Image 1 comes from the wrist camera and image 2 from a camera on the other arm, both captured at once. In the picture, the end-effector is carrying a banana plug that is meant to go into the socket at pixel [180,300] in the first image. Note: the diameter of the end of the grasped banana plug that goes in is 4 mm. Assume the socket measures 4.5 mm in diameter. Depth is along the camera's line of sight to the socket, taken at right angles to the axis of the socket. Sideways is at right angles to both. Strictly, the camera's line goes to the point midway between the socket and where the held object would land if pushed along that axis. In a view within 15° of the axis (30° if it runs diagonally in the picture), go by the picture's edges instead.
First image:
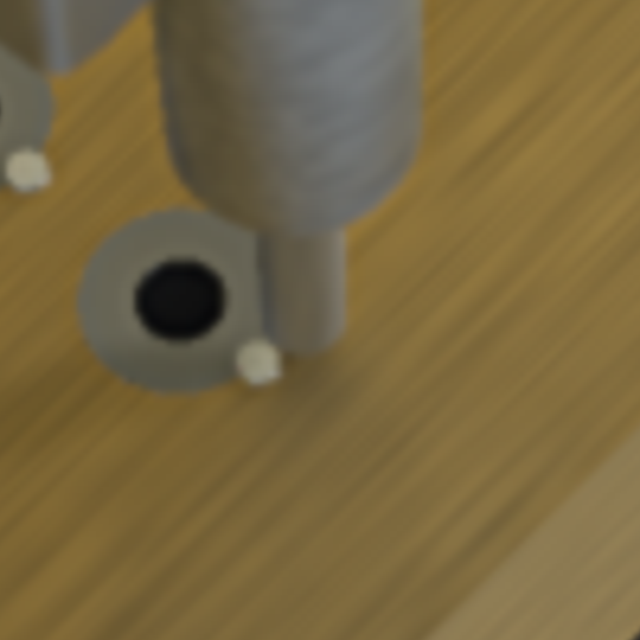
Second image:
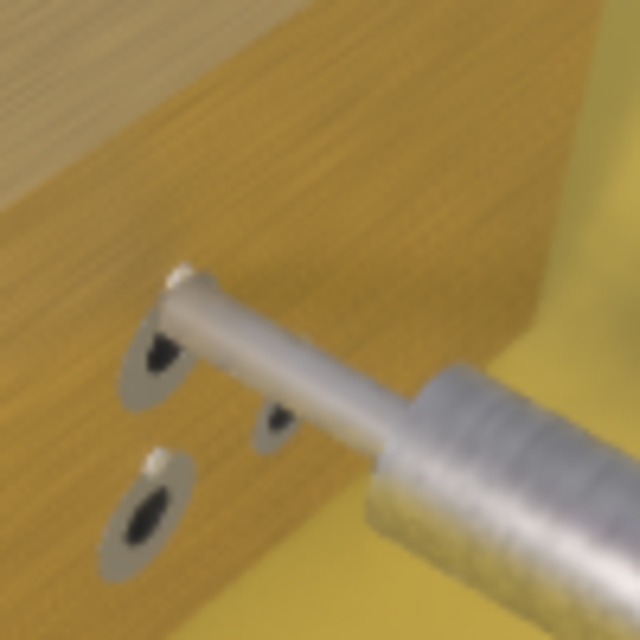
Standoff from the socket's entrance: 1 mm
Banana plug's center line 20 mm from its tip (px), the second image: (449, 463)
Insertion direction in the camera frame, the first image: [0.04, 0.31, 0.95]
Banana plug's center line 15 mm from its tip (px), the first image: (295, 157)
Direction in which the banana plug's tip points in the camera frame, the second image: [-0.78, -0.39, 0.48]
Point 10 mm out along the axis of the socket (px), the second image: (300, 419)
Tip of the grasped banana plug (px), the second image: (172, 301)
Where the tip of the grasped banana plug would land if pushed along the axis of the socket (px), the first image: (304, 337)
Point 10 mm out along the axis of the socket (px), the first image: (170, 193)
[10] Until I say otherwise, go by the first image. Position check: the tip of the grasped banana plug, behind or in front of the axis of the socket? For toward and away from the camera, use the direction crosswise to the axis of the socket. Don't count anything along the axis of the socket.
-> In front
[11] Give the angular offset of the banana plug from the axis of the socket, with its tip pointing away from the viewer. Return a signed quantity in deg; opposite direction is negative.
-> 0
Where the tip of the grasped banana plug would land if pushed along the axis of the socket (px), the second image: (152, 289)
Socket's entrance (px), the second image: (169, 341)
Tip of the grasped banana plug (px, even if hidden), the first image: (304, 323)
